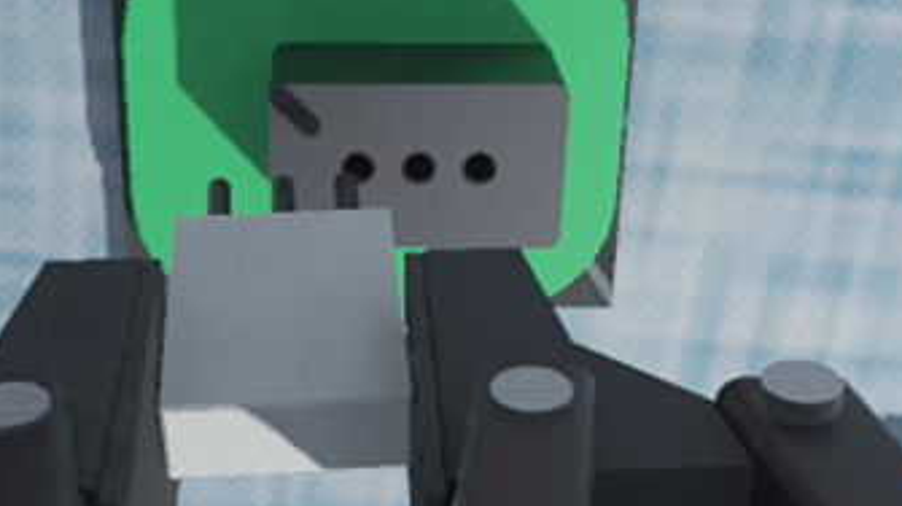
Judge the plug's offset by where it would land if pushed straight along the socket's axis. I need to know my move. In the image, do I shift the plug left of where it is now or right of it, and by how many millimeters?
Right of it, 11 mm

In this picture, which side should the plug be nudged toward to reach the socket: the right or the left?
It should be nudged toward the right.

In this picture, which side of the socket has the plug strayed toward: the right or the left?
It has strayed toward the left.

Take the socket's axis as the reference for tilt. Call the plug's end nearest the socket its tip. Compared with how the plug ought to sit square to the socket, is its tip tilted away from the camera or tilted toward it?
Toward it

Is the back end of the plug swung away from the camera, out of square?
Yes

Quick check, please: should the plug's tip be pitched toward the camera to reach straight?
No

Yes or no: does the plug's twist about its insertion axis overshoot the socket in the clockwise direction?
No

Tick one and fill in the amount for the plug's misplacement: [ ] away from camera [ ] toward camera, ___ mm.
Toward camera, 1 mm

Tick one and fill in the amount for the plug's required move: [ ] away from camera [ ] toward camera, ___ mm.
Away from camera, 1 mm
